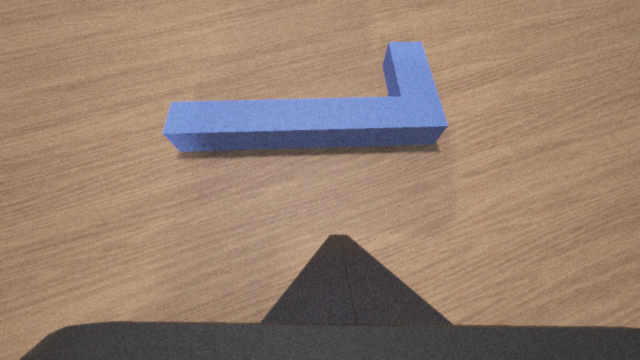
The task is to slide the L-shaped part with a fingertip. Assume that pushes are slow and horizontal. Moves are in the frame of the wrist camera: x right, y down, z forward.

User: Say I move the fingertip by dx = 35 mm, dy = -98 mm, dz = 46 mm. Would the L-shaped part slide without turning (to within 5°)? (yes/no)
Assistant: no

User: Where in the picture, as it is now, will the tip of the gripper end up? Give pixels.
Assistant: [382, 83]

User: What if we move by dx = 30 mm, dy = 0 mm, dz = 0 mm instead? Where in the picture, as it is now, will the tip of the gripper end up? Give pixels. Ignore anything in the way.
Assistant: [396, 237]
